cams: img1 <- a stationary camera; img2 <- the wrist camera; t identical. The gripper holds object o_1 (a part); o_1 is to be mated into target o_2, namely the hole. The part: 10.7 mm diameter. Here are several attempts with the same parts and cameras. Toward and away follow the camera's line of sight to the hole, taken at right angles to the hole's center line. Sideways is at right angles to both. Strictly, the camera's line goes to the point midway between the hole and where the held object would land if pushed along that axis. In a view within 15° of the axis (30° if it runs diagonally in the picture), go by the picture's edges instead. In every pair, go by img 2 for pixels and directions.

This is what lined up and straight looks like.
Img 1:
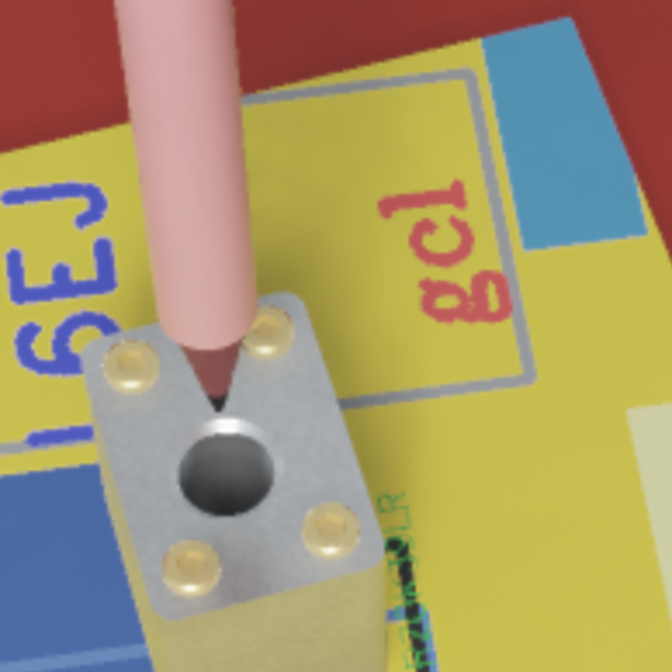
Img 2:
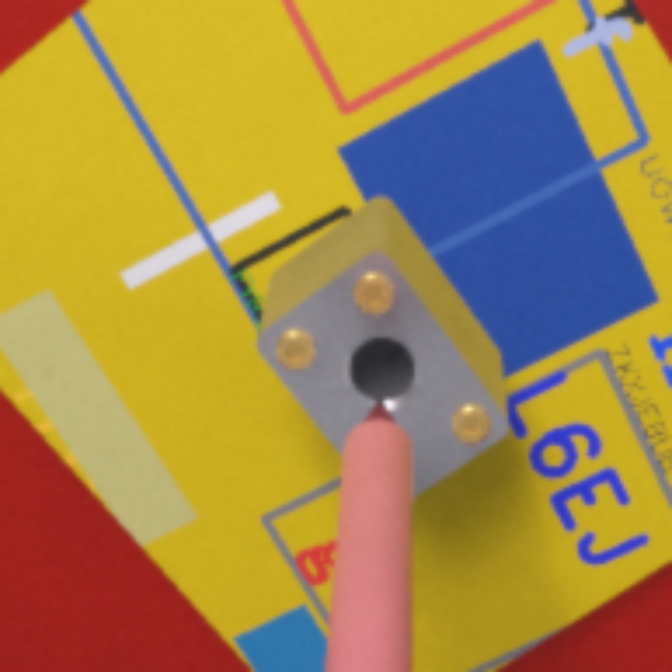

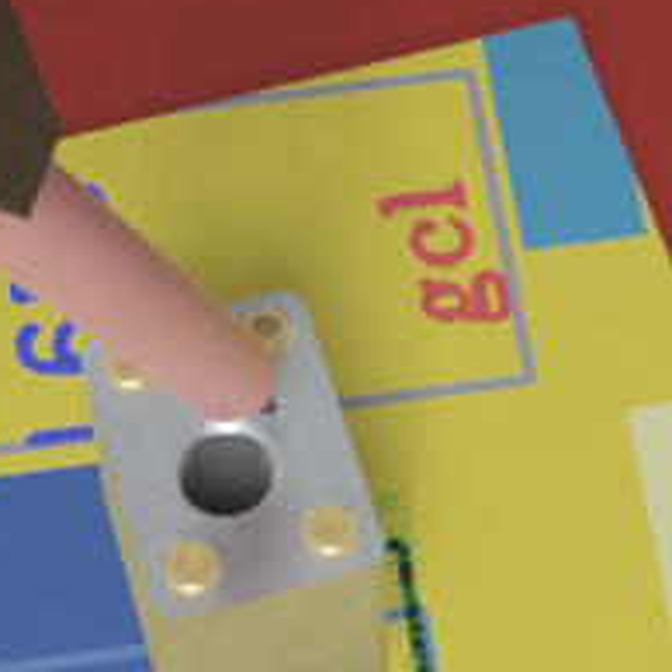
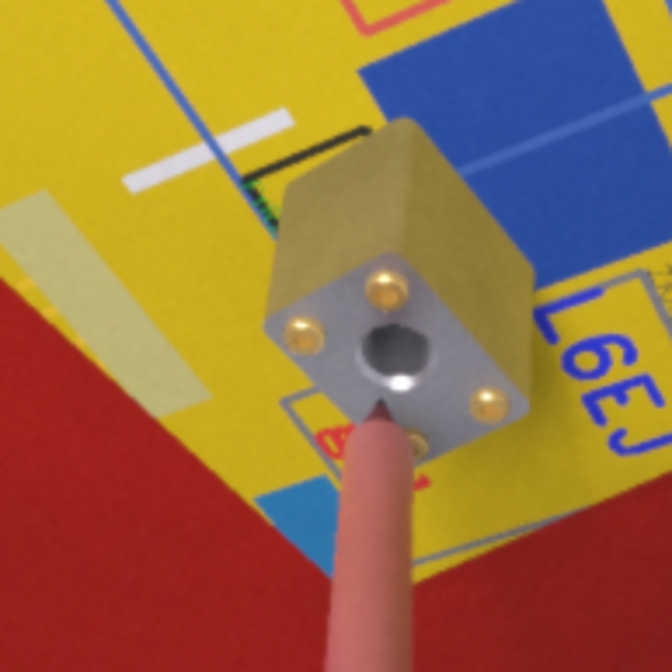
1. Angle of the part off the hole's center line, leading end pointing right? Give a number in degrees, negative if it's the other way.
-1
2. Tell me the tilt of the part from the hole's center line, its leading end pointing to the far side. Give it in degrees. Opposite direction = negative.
22
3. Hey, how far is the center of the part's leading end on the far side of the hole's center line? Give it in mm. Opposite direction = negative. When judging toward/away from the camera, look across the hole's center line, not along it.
8.8
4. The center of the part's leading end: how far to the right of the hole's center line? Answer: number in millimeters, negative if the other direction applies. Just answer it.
-1.8
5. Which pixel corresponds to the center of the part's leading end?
(380, 402)
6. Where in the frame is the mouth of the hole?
(396, 356)
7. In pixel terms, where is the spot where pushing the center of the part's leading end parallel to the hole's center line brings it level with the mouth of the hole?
(381, 396)

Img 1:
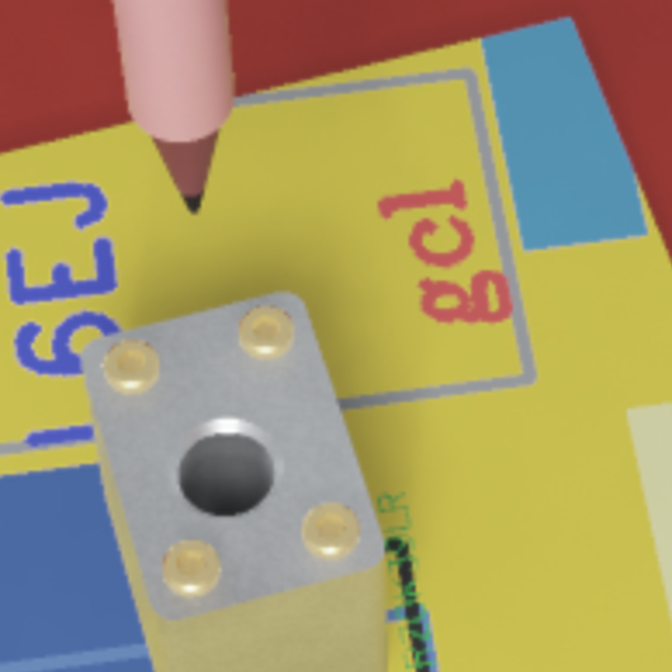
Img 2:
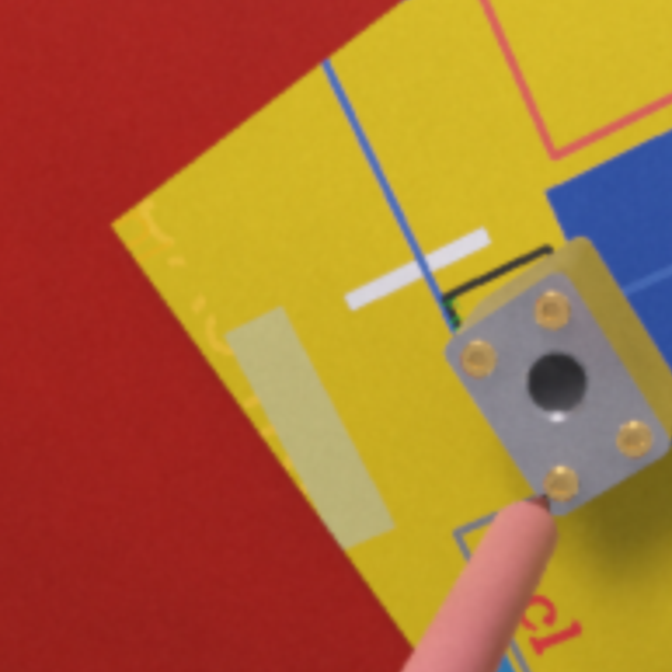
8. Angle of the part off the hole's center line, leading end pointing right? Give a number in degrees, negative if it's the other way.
1
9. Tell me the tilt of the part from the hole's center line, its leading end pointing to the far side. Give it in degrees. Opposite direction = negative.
1
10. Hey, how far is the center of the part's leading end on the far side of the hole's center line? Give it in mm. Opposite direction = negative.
5.5
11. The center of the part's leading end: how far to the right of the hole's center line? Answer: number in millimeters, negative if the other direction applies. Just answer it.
6.8
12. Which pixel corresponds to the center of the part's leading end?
(545, 496)
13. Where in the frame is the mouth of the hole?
(556, 385)
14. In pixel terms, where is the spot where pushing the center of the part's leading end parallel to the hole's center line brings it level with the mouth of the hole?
(576, 427)
